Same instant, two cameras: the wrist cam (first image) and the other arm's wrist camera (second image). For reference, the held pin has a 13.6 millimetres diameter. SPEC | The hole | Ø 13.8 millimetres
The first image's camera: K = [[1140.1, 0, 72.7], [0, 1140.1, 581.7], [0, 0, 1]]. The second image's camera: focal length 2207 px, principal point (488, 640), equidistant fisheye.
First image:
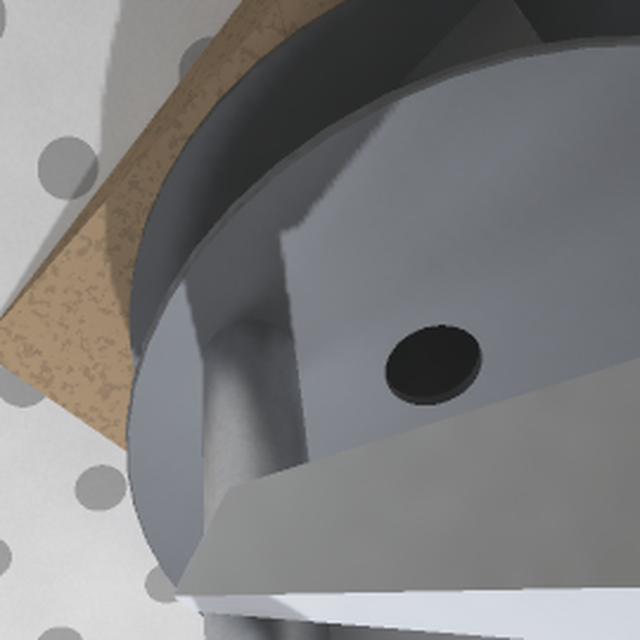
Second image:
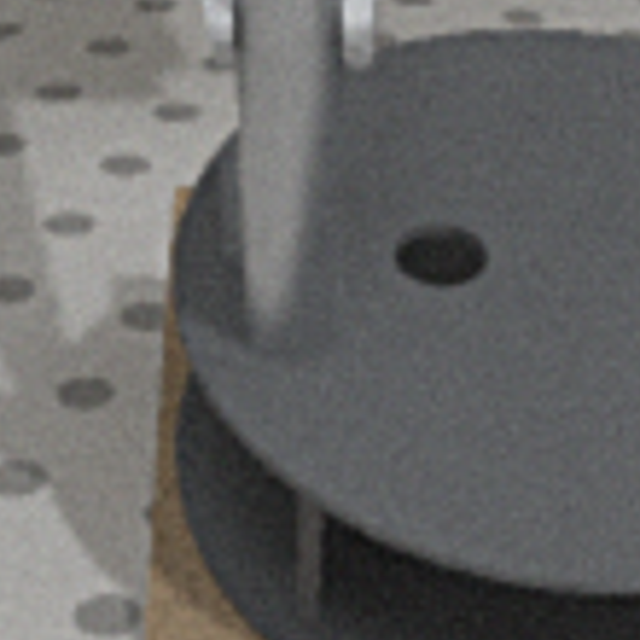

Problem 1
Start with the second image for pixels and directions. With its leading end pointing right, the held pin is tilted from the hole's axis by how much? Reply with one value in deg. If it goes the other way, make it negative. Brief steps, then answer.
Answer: Leading end at (294, 327)
50 mm back along its center line: (290, 38)
If it were straight, that would be at (306, 38)
The difference has a component of 16.4 px left
At about 8.08 px/mm, that's 16.4 / 8.08 = 2.0 mm
Its back end leans asin(2.0 / 50) = 2° that way, so its leading end points right
So: +2
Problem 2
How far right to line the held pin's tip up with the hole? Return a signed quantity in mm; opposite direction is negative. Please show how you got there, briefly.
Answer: Leading end at (294, 327), hole at (441, 255)
Gap along the axis ≈ 0.4 mm
Pushed straight in, it lands at (293, 330)
Its miss has a component of 141.2 px left
Scale that way ≈ 7.03 px/mm
Offset = 141.2 / 7.03 = 20.1 mm
So: +20.1
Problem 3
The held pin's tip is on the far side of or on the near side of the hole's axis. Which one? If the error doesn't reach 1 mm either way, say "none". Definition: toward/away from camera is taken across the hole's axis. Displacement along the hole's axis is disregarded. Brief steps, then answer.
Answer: The second image: leading end at (294, 327), hole at (441, 255)
The first image: leading end at (249, 361), hole at (433, 366)
Let g be the gap along the axis, d the offset away from the second image's camera, and s the offset to the right in the second image
s ≈ -20.1 mm
In the second image it looks -12.1 mm out along the axis: 0.75 g + 0.67 d + 0.03 s = -12.1
In the first image it looks -23.9 mm across the axis (right is positive): 0.93 d + 0.36 s = -23.9
Solving: g = 0.7 mm, d = -17.9 mm
So: Near side
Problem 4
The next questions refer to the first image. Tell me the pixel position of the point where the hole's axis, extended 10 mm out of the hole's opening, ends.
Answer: (446, 406)
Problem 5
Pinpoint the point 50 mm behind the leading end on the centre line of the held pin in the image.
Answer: (264, 591)
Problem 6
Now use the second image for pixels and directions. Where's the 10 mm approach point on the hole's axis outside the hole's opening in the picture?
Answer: (446, 203)
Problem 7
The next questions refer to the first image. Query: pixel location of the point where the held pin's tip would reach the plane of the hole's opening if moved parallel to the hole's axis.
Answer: (249, 359)
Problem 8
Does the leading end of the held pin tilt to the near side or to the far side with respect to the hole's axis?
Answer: Far side
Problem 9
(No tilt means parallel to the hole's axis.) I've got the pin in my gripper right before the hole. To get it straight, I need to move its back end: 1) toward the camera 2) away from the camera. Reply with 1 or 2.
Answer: 2
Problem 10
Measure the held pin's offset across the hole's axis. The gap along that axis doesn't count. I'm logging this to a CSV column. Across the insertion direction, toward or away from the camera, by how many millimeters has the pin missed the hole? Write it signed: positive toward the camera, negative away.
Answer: 9.2
